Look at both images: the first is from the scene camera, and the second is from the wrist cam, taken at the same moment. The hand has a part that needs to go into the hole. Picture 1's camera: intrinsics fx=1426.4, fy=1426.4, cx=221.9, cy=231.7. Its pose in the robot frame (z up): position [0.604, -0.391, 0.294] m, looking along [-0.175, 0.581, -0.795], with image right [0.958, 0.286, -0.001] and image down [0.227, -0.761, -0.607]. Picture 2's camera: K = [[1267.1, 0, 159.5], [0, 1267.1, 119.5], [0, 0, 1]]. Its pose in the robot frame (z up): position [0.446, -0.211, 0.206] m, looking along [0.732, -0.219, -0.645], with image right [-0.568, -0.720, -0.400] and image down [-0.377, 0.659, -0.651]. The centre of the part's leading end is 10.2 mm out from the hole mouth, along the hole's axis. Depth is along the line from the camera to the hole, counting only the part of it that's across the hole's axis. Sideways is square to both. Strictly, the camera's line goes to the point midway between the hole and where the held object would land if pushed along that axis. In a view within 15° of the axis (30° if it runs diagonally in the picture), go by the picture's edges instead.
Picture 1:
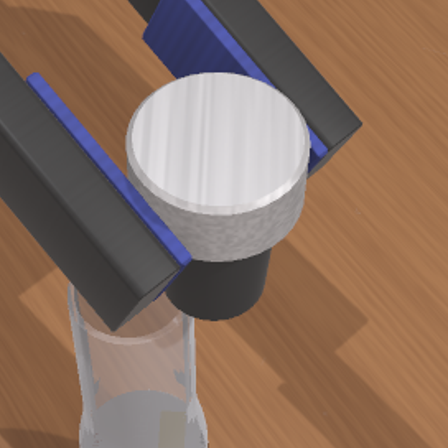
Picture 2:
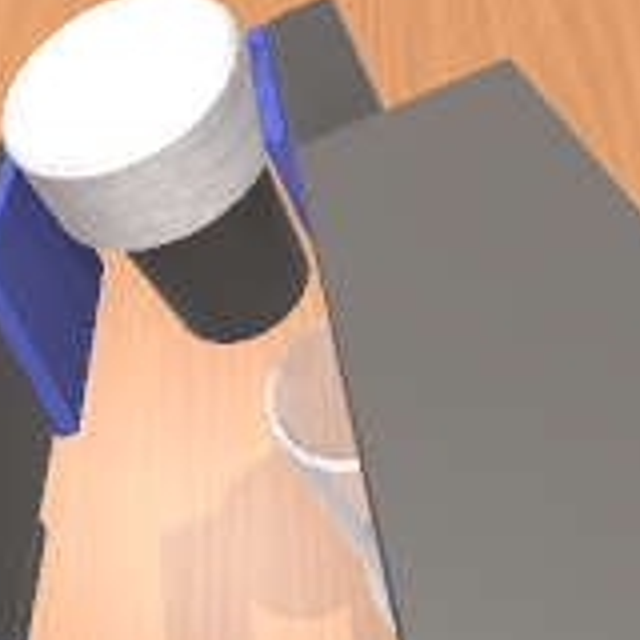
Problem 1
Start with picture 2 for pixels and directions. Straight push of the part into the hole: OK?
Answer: No. Swing the part's upper end 2° to the near side, pivoting on its tip. Shift the part 5.6 mm right and 15.9 mm to the near side. Then push it straight in.
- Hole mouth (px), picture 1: [130, 290]
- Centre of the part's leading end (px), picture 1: [213, 276]
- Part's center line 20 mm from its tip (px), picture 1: [215, 213]
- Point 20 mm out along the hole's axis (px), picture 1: [124, 227]
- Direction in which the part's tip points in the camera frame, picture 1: [-0.02, 0.58, 0.81]
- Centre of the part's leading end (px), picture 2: [241, 283]
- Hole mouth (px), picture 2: [351, 383]
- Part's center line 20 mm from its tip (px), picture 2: [183, 189]
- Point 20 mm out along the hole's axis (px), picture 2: [302, 298]
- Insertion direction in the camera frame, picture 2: [0.40, 0.65, 0.65]
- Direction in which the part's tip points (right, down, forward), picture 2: [0.40, 0.68, 0.62]
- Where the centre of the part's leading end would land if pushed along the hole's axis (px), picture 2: [267, 324]
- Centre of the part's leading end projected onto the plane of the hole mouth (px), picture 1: [213, 307]
